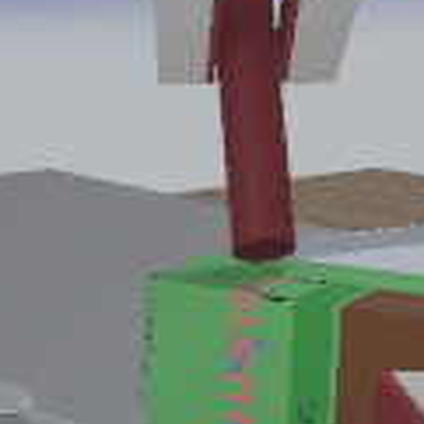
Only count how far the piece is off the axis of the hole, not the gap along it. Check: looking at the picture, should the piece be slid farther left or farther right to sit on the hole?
Farther left
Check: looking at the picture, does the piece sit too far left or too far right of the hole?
Too far right
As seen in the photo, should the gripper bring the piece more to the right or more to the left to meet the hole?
It should bring it more to the left.
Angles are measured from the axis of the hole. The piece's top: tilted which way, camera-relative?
Away from the camera.
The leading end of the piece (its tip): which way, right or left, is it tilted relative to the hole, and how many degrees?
Right, 7°
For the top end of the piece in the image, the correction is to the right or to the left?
right
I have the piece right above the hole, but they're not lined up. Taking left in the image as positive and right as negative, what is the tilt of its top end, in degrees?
7°
